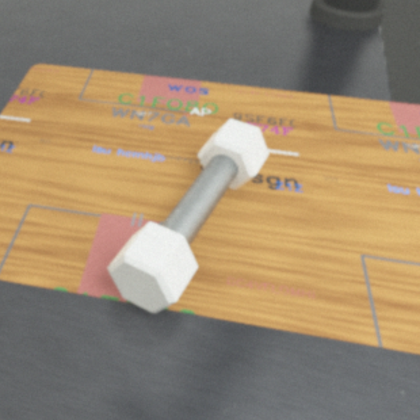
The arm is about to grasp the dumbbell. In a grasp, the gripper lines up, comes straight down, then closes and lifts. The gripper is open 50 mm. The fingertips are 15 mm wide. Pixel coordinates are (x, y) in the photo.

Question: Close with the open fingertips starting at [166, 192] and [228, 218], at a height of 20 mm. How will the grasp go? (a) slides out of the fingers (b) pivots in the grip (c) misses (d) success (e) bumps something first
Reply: d
